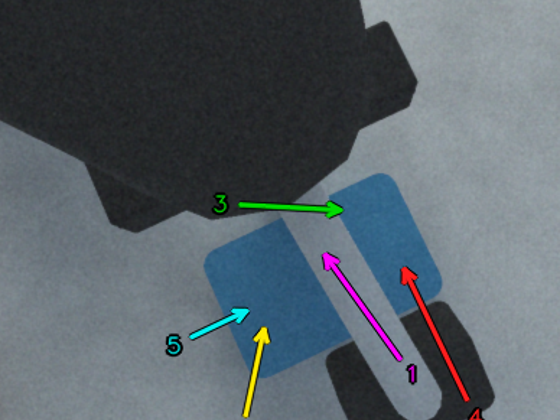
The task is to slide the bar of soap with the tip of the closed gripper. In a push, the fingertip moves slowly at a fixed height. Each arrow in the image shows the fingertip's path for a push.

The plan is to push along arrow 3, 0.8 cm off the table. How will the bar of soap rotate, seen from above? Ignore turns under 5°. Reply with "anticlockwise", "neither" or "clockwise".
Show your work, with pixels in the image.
The push goes from (240, 204) to (340, 210).
In the image, it goes mostly right.
The center of mass is at (323, 274).
The push's line passes above the center of mass.
Pushing right, above the center of mass, turns it clockwise.
Answer: clockwise
